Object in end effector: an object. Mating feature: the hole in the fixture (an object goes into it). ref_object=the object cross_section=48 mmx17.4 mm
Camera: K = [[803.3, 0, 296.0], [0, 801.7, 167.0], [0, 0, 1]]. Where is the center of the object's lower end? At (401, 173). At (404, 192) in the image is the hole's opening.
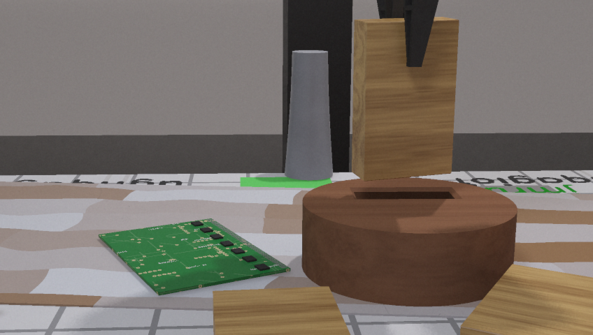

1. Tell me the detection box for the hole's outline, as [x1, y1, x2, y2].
[353, 188, 457, 198]
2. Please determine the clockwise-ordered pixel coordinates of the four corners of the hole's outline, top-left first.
(353, 188), (448, 188), (457, 197), (357, 198)
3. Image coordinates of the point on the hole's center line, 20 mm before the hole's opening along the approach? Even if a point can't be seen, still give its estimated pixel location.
(406, 155)
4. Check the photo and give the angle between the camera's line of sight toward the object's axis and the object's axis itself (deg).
74°
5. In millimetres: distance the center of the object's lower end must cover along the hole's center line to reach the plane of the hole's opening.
11.3 mm
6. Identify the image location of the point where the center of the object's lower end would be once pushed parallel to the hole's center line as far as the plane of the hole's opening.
(400, 194)
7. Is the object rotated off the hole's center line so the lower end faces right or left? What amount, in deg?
0°
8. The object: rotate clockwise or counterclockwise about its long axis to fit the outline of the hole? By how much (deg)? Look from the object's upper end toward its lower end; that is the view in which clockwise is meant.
clockwise, 15°
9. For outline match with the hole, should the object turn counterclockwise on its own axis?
no
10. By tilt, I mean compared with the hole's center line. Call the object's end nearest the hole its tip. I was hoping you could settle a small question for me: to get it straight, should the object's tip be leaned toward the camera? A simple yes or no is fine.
Yes
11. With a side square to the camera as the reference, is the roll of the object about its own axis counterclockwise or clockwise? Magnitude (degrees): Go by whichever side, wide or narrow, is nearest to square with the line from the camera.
counterclockwise, 24°
